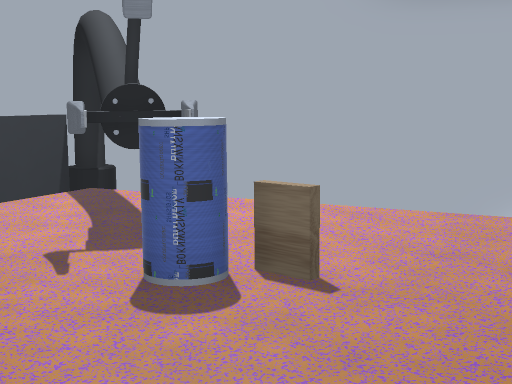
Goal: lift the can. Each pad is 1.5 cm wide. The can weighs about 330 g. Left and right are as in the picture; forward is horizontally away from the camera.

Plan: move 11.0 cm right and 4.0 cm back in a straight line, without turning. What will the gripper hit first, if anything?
The can
